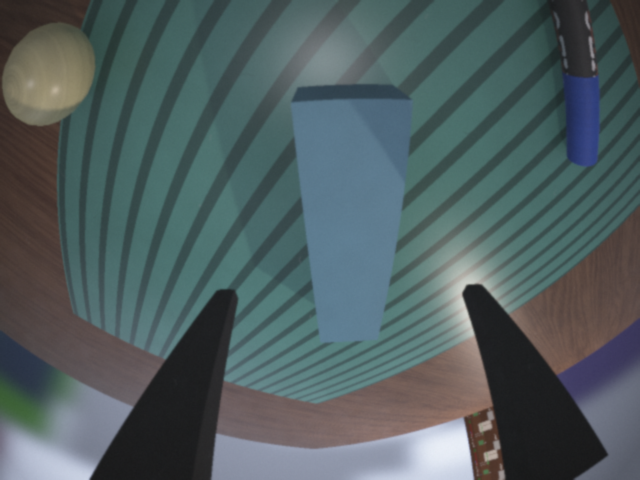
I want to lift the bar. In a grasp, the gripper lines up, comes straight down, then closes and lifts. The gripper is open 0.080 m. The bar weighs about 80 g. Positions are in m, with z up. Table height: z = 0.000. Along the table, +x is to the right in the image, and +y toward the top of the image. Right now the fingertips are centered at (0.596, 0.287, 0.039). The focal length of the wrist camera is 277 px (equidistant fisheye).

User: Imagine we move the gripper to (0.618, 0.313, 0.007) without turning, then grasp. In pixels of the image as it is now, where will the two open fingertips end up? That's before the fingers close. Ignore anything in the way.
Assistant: (302, 177) and (501, 183)

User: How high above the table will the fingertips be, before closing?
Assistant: 0.007 m

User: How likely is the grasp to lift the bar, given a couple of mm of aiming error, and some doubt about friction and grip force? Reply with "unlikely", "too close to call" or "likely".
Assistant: too close to call

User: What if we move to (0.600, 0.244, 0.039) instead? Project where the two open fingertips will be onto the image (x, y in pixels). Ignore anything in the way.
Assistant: (267, 349) and (437, 343)

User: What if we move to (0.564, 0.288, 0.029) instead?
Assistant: (167, 267) and (376, 268)
